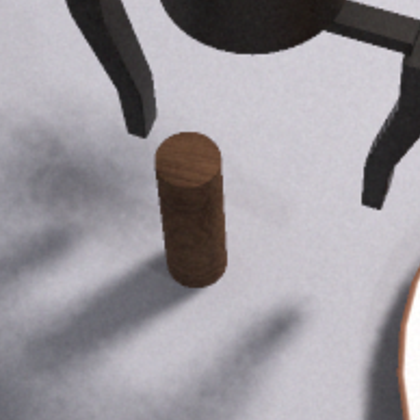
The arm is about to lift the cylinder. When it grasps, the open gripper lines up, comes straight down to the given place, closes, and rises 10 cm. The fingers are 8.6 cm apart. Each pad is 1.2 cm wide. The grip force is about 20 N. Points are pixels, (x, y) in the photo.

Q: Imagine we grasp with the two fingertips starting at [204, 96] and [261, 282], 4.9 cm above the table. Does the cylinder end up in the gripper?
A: No
